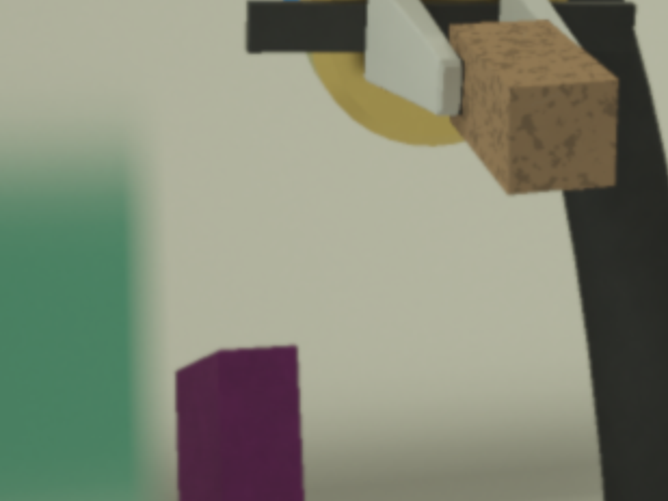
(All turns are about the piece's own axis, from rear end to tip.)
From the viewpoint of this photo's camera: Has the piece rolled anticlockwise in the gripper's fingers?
yes
